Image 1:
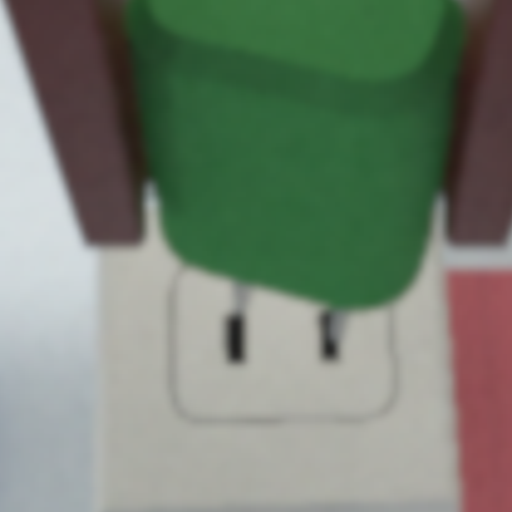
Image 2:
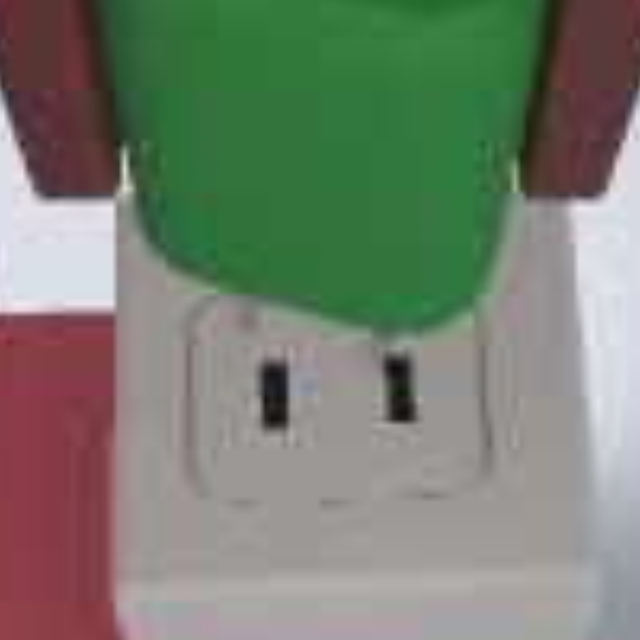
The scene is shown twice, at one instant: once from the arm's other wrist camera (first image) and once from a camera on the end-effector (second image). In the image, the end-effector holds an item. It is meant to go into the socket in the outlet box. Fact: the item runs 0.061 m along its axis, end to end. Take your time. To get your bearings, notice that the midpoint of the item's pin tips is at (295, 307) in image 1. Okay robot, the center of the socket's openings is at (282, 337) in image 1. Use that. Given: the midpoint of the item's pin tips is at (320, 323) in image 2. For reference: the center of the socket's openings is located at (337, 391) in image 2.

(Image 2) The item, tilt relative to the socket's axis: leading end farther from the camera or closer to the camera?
Farther
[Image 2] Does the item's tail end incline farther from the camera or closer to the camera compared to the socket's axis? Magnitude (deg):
Closer, 4°
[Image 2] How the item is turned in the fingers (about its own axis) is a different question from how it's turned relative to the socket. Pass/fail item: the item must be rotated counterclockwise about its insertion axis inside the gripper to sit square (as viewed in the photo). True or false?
True
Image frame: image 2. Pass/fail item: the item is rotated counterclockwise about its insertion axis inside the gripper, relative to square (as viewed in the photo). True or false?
False
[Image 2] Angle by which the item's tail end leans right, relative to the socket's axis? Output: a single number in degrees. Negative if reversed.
1
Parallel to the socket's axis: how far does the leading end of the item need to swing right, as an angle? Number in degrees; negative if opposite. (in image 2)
1
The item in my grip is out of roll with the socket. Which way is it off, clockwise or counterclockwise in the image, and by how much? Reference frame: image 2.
Clockwise, by 20°.
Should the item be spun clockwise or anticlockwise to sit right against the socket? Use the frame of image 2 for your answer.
anticlockwise
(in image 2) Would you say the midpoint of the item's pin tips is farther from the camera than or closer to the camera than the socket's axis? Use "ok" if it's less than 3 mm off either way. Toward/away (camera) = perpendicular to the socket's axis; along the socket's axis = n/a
ok
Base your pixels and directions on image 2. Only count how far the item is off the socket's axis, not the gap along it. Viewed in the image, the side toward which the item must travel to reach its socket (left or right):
Right
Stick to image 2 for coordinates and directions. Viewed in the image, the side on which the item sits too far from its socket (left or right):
Left
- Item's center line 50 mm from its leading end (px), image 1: (295, 68)
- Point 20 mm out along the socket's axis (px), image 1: (282, 274)
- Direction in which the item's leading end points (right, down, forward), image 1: [0.00, 0.26, 0.97]
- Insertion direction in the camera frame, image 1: [-0.01, 0.20, 0.98]
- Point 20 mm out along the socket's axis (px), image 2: (336, 286)
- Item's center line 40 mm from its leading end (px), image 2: (320, 77)
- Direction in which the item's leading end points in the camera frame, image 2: [0.00, 0.26, 0.97]
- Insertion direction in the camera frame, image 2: [0.01, 0.32, 0.95]
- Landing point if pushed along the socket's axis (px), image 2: (321, 384)
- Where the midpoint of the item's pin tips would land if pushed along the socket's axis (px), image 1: (294, 343)
